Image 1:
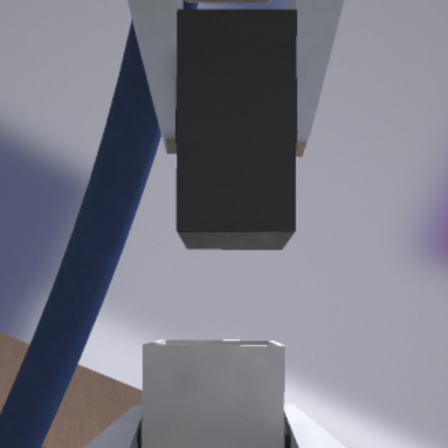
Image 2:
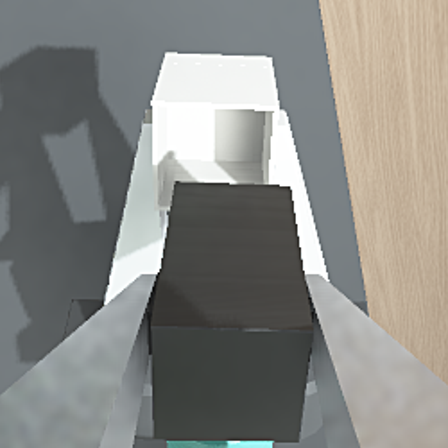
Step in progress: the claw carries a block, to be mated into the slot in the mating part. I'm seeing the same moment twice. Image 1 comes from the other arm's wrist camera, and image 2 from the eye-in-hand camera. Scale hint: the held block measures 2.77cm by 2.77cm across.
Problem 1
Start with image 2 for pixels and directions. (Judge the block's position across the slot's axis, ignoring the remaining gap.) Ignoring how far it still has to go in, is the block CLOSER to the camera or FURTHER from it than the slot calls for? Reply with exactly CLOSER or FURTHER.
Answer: FURTHER
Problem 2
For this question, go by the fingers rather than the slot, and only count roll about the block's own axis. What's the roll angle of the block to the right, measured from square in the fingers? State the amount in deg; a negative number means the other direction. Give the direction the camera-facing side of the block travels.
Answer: 2
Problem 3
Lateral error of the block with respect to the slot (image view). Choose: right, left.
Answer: Right
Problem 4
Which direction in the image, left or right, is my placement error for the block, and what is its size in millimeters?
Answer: Right, 5 mm
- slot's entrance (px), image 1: [215, 342]
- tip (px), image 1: [235, 242]
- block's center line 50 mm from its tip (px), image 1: [236, 47]
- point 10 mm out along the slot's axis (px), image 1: [216, 305]
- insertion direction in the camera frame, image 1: [-0.01, 1.00, 0.01]
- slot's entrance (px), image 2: [214, 160]
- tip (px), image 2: [230, 231]
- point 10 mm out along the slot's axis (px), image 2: [213, 177]
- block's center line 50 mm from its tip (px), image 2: [229, 382]
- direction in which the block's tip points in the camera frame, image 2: [-0.01, -0.47, 0.88]
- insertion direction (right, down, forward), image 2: [-0.01, -0.48, 0.88]
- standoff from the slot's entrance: 26 mm
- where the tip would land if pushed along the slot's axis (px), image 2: [231, 180]
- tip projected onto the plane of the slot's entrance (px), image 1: [234, 343]
